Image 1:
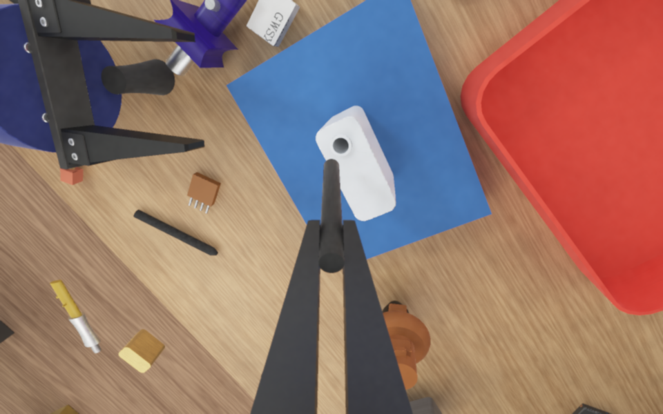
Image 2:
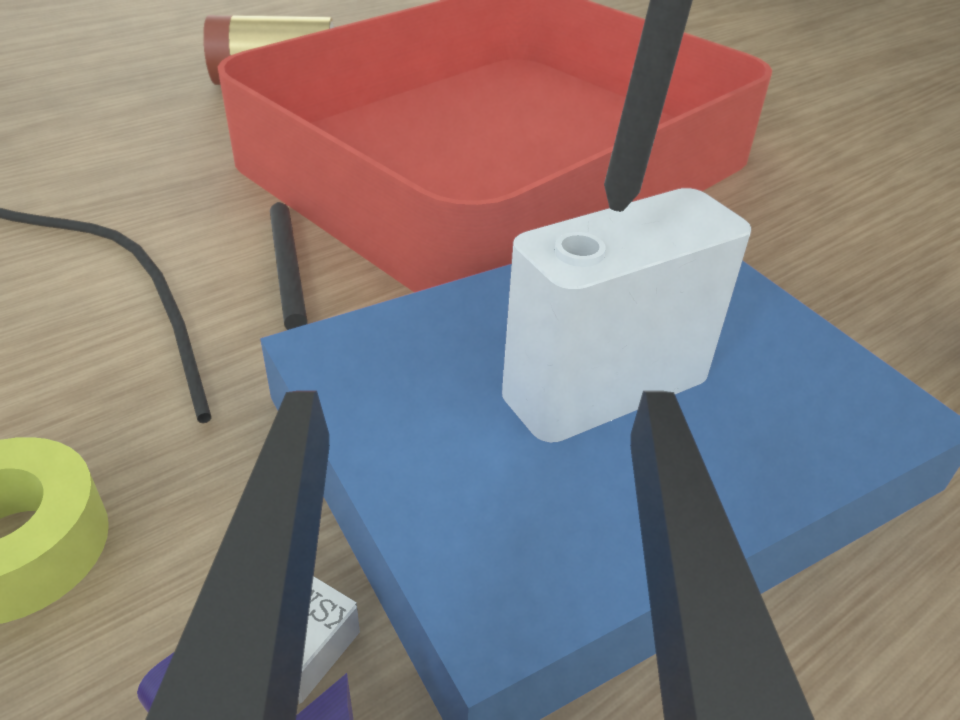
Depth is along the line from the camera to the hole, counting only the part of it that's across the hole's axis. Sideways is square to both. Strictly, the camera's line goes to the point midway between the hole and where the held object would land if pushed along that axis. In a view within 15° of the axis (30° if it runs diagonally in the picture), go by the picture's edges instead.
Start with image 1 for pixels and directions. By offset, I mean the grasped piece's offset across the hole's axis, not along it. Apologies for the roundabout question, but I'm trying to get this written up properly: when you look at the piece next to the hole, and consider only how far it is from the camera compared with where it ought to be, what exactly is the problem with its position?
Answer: It's too far from the camera
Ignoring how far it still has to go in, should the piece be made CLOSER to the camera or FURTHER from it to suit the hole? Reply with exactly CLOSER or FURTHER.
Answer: CLOSER
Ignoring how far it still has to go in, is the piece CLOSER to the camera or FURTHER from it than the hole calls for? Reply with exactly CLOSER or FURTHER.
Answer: FURTHER
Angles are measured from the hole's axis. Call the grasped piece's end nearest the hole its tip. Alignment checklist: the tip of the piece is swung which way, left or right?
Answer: left
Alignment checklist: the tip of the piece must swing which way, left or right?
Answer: right
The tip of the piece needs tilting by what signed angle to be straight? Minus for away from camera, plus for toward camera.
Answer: -3°
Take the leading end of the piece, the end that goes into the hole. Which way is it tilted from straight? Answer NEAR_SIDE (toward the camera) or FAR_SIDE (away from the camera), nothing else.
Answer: NEAR_SIDE
